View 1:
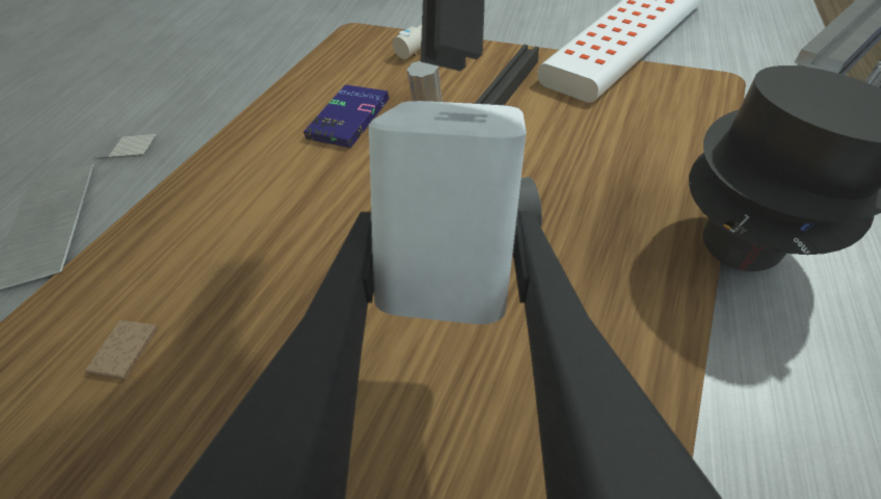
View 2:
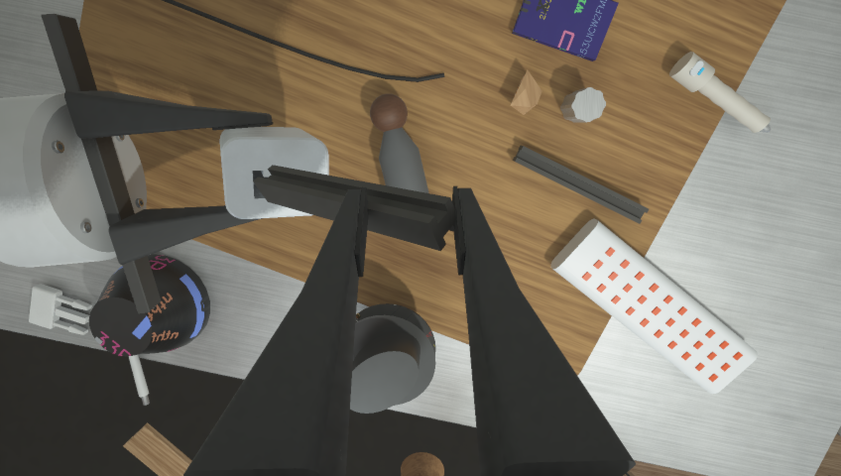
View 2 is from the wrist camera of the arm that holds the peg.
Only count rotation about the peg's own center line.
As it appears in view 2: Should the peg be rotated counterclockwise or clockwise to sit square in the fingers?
clockwise

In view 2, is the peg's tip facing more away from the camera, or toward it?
away

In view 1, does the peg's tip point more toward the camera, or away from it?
toward

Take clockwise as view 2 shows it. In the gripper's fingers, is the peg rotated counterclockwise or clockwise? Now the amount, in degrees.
counterclockwise, 29°

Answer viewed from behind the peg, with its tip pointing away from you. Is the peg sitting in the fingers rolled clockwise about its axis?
no

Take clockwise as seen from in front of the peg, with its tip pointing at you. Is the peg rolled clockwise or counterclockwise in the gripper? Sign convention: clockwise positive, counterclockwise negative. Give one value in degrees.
+29
